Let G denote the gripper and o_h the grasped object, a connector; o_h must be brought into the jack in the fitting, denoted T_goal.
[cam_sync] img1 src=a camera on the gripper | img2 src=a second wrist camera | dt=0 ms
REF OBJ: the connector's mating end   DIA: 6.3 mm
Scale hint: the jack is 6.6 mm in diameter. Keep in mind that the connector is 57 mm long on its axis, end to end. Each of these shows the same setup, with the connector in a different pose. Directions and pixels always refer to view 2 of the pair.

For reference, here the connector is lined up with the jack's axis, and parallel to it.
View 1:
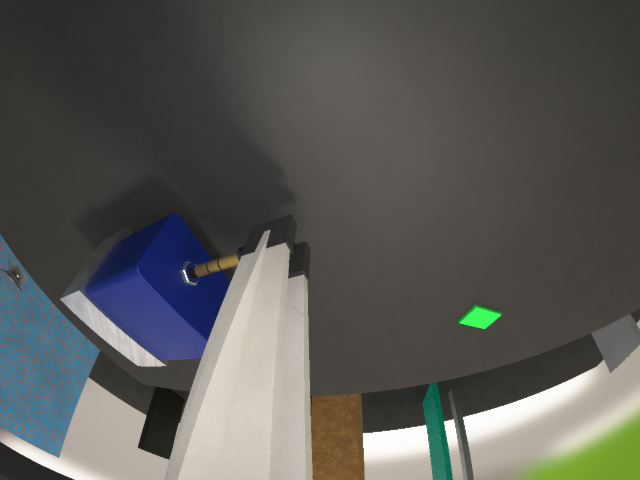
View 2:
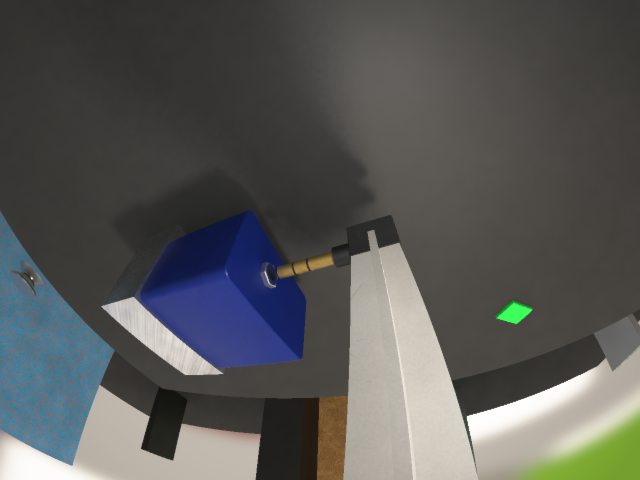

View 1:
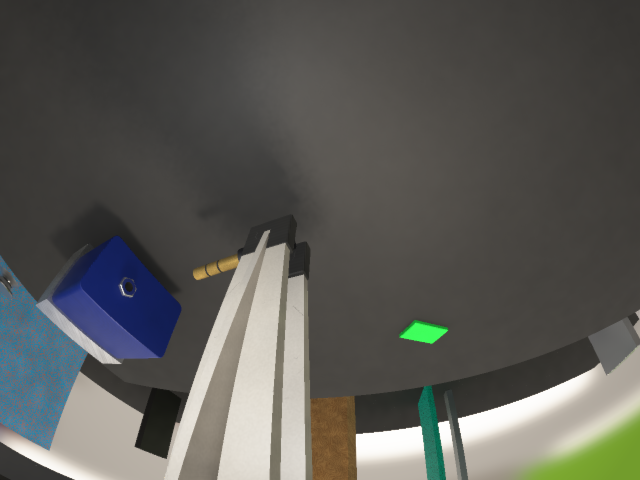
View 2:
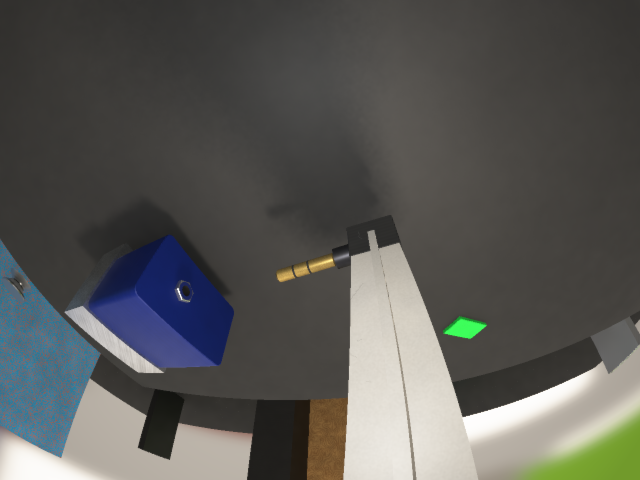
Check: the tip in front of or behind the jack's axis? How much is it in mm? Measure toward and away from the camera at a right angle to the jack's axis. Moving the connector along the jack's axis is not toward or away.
1.9 mm behind
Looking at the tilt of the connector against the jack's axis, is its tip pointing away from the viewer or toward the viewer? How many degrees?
3° toward
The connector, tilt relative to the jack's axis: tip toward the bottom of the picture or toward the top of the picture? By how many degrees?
2° down
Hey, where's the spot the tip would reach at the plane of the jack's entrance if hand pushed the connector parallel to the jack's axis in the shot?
(190, 298)
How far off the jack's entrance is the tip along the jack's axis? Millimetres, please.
59.6 mm
